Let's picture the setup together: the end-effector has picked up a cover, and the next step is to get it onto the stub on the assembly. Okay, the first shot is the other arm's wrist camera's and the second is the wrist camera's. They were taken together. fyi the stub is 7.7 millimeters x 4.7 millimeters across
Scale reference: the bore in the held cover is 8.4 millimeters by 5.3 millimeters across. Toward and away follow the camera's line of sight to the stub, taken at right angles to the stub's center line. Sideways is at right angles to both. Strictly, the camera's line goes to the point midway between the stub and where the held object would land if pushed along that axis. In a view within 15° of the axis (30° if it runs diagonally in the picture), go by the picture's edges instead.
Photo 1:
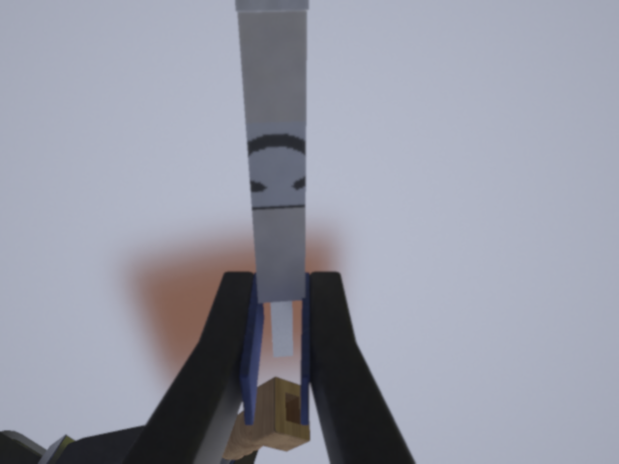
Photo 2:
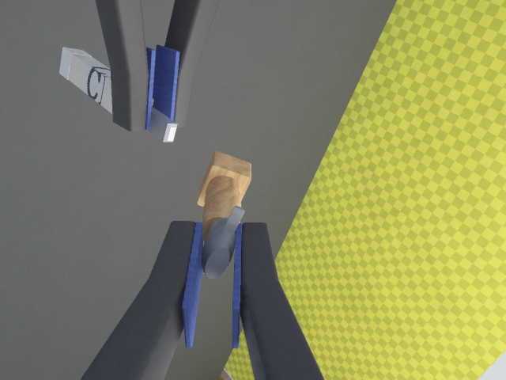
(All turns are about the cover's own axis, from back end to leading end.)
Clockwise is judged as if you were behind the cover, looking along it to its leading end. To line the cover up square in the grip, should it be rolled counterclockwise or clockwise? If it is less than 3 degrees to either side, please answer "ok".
Counterclockwise
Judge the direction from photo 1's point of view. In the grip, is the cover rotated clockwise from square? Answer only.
No
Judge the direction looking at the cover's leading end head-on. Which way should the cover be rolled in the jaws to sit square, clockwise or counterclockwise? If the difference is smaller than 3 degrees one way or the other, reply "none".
Clockwise
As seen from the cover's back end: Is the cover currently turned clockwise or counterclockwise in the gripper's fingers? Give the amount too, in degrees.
20 degrees clockwise
